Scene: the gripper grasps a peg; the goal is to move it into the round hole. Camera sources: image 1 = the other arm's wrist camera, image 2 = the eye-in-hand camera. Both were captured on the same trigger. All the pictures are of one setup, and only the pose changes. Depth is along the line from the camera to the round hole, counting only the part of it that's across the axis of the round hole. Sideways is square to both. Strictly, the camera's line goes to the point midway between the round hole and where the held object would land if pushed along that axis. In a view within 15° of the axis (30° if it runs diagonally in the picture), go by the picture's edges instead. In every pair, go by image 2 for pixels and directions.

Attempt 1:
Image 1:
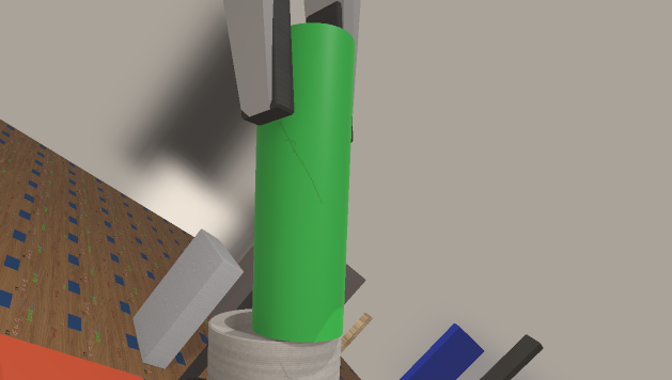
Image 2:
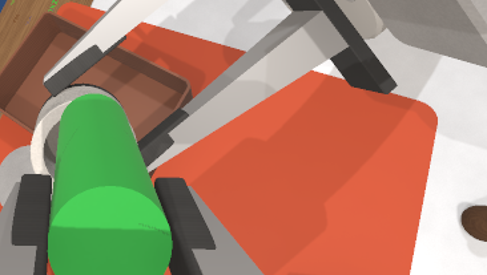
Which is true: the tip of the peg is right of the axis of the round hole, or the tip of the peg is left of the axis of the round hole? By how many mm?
Right, 4.0 mm
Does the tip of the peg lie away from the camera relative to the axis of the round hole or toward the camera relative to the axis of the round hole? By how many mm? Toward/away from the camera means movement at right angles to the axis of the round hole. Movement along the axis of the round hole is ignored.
Toward, 8.2 mm
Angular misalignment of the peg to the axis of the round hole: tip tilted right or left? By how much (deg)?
Right, 1°
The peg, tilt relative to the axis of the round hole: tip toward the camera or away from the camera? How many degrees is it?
Toward, 1°

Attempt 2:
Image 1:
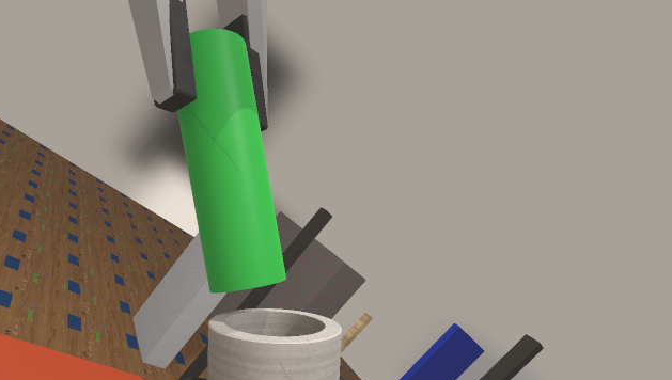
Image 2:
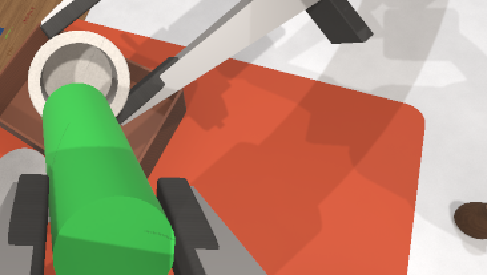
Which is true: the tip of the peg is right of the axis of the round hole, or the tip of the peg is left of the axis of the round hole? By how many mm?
Left, 1.2 mm
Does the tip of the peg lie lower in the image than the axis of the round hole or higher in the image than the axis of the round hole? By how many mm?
Lower, 10.0 mm
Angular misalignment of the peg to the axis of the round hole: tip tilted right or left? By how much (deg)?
Left, 4°
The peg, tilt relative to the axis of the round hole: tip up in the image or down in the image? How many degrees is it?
Up, 11°

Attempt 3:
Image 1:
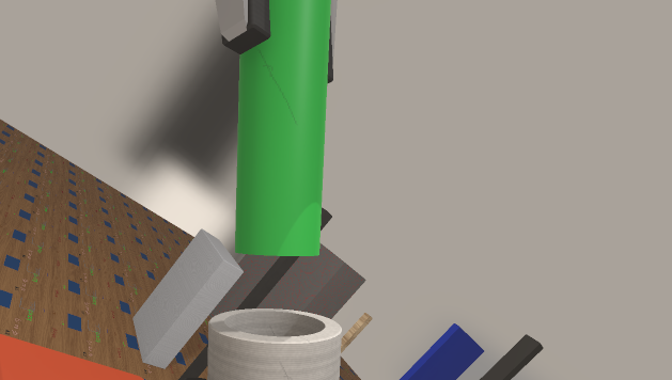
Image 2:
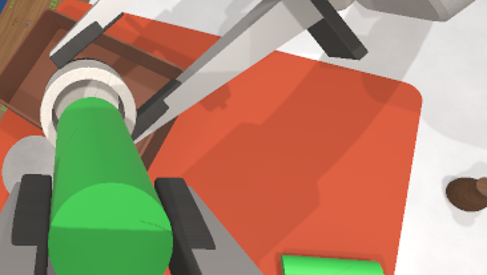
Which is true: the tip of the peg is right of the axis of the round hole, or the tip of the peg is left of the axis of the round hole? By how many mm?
0.0 mm
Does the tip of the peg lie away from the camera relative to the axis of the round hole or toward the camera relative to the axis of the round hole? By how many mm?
0.0 mm
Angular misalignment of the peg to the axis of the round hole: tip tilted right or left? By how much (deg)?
0°
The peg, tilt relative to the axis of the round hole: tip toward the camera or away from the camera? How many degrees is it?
0°

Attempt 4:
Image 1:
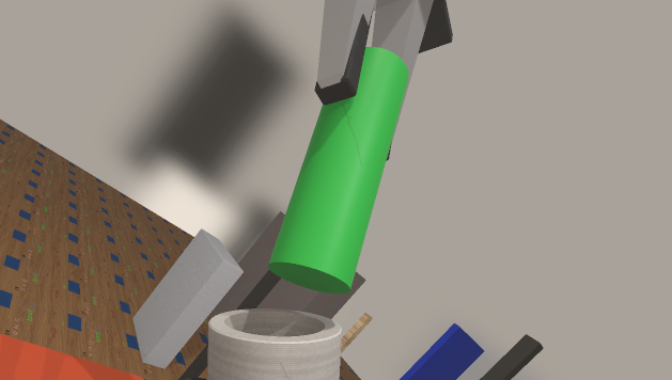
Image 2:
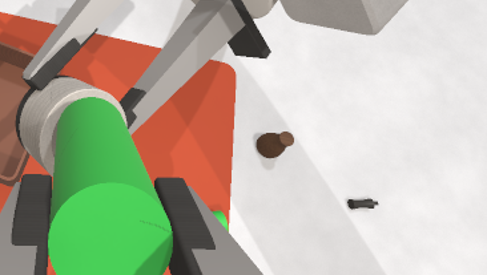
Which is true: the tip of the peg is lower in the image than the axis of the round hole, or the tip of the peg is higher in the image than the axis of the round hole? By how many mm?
Higher, 2.9 mm
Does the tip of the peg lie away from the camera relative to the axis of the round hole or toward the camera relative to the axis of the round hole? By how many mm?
Toward, 7.9 mm
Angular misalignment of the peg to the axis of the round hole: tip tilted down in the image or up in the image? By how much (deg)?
Up, 13°
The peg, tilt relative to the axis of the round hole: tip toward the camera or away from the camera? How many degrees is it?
Away, 22°

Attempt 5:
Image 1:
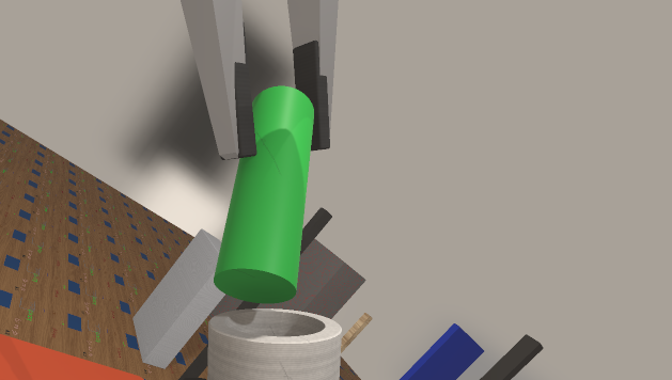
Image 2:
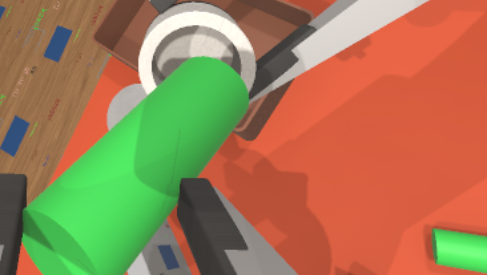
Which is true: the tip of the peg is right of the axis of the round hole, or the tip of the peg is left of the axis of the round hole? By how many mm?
Right, 3.1 mm
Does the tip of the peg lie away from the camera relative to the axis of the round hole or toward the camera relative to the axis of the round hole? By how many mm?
Away, 4.7 mm
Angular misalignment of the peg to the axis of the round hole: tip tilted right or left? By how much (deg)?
Right, 31°
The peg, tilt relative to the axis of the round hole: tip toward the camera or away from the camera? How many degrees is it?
Toward, 10°

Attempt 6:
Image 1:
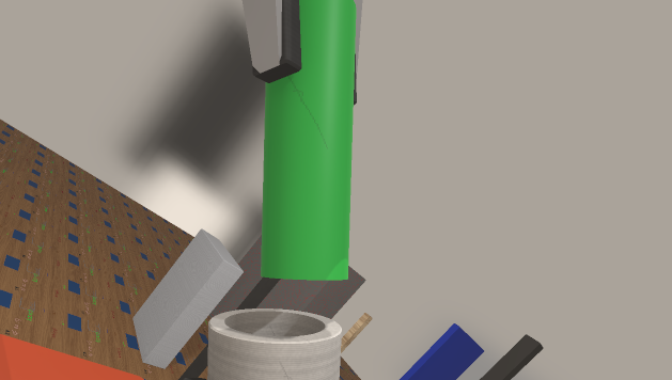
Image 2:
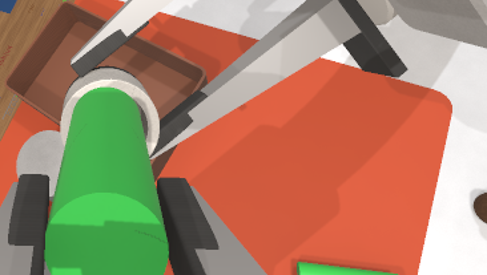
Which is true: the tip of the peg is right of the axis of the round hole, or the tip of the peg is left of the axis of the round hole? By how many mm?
Left, 0.8 mm
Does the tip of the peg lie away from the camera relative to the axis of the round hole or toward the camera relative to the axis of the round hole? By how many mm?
Toward, 7.3 mm
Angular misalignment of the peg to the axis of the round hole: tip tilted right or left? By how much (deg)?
Right, 3°
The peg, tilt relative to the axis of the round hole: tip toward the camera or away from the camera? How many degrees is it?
Toward, 2°
